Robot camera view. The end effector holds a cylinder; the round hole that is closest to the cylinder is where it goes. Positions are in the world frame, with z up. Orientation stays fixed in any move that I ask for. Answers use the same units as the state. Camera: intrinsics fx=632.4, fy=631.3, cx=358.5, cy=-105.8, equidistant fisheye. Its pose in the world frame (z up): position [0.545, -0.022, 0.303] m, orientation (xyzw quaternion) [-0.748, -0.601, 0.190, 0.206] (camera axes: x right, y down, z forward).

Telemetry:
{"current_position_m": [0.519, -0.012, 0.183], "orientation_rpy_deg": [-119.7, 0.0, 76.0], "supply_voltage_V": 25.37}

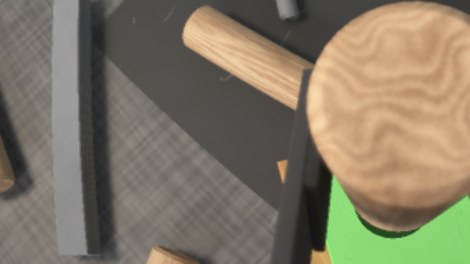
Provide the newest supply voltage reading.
25.37 V
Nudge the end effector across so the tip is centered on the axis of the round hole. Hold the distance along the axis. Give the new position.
[0.518, -0.012, 0.183]
